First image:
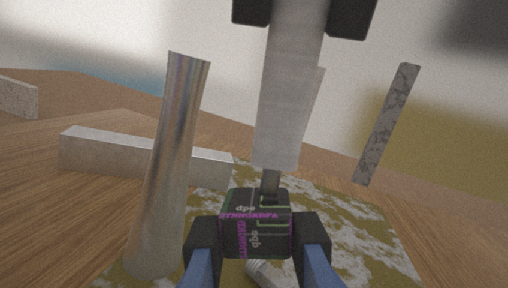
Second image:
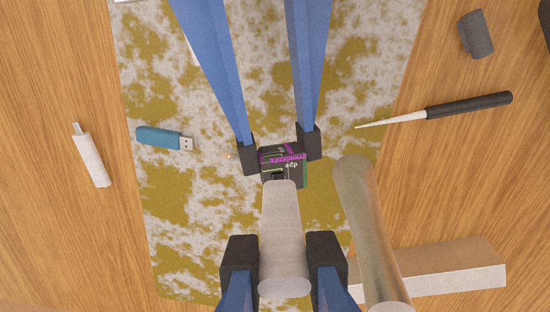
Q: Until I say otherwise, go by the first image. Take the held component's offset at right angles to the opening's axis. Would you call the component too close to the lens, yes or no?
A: Yes
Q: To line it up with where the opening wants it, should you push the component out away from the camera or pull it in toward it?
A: Push out
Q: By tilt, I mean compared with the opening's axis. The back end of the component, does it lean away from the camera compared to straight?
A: No
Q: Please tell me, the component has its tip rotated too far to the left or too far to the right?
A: Too far to the left.
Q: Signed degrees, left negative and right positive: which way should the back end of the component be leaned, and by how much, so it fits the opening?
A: -10°
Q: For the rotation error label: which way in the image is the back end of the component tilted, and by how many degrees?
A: Right, 10°
